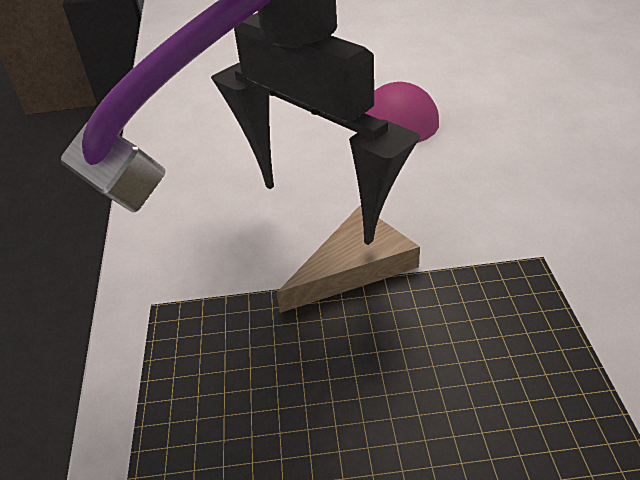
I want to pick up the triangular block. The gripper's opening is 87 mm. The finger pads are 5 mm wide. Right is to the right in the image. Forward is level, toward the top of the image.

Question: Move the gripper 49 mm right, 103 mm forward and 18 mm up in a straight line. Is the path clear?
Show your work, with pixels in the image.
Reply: Path of the gripper's tip: (316, 213) to (379, 105)
Height above the table: 25 mm to 43 mm
Nothing is in the way.
Answer: Yes
